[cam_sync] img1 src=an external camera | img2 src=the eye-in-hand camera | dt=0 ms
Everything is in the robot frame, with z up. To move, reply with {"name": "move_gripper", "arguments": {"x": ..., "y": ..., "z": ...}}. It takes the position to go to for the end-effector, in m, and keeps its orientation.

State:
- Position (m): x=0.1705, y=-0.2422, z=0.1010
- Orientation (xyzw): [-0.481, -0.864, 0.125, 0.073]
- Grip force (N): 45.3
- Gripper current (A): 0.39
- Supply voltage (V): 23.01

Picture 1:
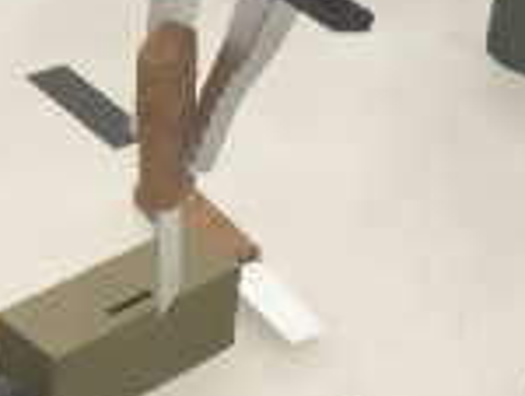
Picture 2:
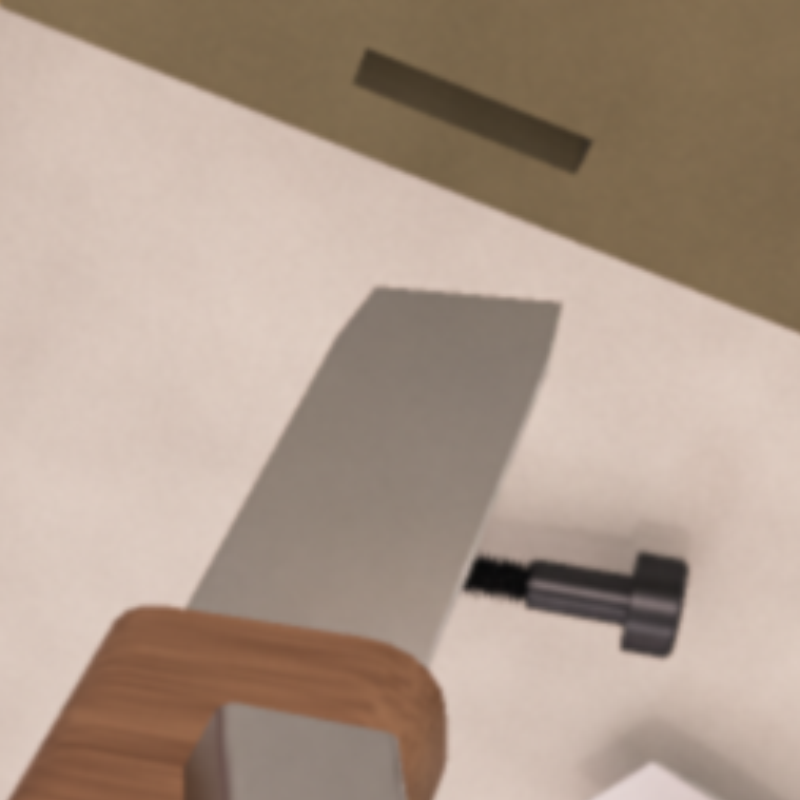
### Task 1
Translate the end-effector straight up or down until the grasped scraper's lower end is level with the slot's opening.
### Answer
{"name": "move_gripper", "arguments": {"x": 0.1705, "y": -0.2422, "z": 0.0963}}
